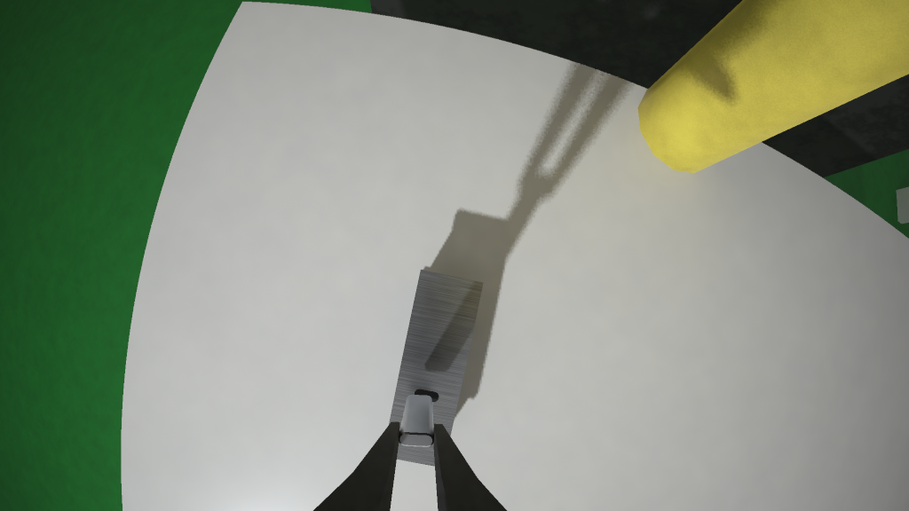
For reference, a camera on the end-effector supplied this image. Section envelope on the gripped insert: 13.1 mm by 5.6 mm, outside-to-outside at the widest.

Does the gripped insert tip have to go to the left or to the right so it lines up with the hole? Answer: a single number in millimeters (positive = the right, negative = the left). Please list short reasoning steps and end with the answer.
Tip at [419, 399], hole at [426, 395]
Gap along the axis ≈ 13.0 mm
Pushed straight in, it lands at [419, 393]
Its miss has a component of 6.9 px to the left
Scale that way ≈ 1.87 px/mm
Offset = 6.9 / 1.87 = 3.7 mm
=> +3.7

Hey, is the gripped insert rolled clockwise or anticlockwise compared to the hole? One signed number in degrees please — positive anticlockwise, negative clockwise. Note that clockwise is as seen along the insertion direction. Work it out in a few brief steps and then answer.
Across its tip, its midline runs from [407, 399] to [430, 400]
Matched to the hole, that would run from [408, 397] to [430, 402]
So it's rolled about 9° anticlockwise
=> +9

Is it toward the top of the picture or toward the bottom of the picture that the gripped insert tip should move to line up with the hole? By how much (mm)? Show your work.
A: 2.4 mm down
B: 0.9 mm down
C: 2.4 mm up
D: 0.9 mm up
Tip at [419, 399], hole at [426, 395]
Gap along the axis ≈ 13.0 mm
Pushed straight in, it lands at [419, 393]
Its miss has a component of 1.6 px toward the top of the picture
Scale that way ≈ 1.78 px/mm
Offset = 1.6 / 1.78 = 0.9 mm
=> B
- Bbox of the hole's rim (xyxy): [414, 389, 439, 401]
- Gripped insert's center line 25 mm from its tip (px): [418, 413]
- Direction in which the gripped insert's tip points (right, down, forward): [-0.06, 0.10, 0.99]
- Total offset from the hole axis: 3.8 mm
